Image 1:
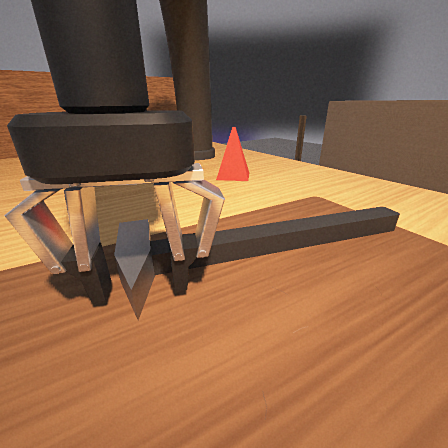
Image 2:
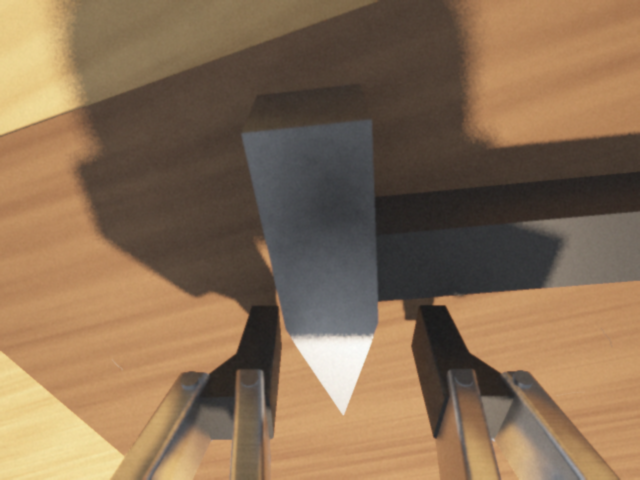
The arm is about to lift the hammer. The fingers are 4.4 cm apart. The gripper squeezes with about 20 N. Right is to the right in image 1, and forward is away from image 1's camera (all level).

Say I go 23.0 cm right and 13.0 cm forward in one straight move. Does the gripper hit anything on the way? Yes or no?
Yes
